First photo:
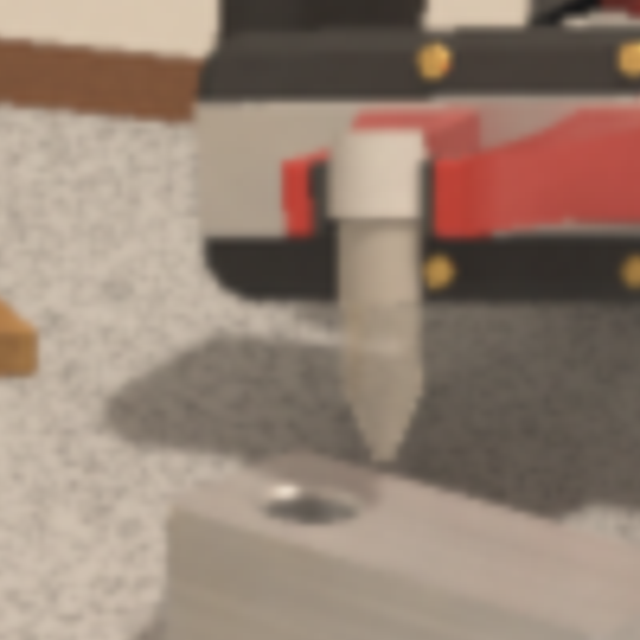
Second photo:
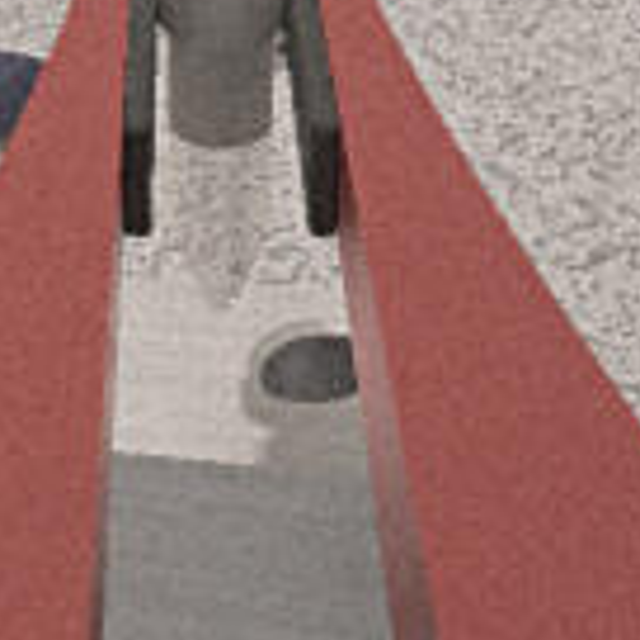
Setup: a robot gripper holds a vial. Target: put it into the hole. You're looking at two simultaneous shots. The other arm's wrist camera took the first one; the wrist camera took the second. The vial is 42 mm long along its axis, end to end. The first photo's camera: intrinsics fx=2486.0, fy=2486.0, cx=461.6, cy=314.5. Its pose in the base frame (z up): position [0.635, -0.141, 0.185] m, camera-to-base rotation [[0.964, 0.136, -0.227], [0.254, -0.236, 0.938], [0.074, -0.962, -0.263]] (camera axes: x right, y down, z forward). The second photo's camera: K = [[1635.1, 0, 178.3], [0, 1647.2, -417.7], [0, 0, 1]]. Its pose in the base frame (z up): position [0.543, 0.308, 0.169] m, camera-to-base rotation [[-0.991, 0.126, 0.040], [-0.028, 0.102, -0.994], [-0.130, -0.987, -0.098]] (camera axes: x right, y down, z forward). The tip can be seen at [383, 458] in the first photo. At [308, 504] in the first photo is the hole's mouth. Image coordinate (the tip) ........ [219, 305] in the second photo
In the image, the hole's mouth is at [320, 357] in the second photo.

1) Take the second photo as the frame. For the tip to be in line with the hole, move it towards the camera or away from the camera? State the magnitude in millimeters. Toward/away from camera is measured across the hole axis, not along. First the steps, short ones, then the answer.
The second photo: tip at [219, 305], hole at [320, 357]
The first photo: tip at [383, 458], hole at [308, 504]
Let g be the gap along the axis, d the offset away from the second photo's camera, and s the offset to the right in the second photo
s ≈ -9.4 mm
In the second photo it looks 5.7 mm out along the axis: 0.86 g + 0.52 d + 0.02 s = 5.7
In the first photo it looks 6.5 mm out along the axis: 0.94 g - 0.33 d + 0.08 s = 6.5
Solving: g = 7.4 mm, d = -0.9 mm
Answer: 0.9 mm away

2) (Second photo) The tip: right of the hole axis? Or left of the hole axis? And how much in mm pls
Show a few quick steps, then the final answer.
Tip at [219, 305], hole at [320, 357]
Gap along the axis ≈ 7.4 mm
Pushed straight in, it lands at [228, 375]
Its miss has a component of 93.4 px left
Scale that way ≈ 9.97 px/mm
Offset = 93.4 / 9.97 = 9.4 mm
Answer: 9.4 mm left

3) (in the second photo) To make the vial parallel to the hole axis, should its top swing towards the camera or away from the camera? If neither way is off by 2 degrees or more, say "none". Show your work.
If it were straight, the vial would be seen about 61° from end-on
It's seen about 52° from end-on
Its top leans 61 - 52 = 9° towards the camera, so its tip points away from the camera
Answer: away

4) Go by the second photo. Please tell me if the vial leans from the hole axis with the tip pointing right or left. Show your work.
Tip at [219, 305]
30 mm back along its center line: [220, 30]
If it were straight, that would be at [179, 13]
The difference has a component of 39.2 px right
At about 10.36 px/mm, that's 39.2 / 10.36 = 3.8 mm
Its top leans asin(3.8 / 30) = 7° that way, so its tip points left
Answer: left
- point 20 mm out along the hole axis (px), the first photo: [317, 357]
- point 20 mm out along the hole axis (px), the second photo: [295, 167]
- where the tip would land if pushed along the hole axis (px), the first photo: [379, 511]

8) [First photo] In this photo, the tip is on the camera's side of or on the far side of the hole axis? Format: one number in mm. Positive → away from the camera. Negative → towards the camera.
-1.3

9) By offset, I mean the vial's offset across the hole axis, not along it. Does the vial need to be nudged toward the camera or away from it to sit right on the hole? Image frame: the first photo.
Away from it
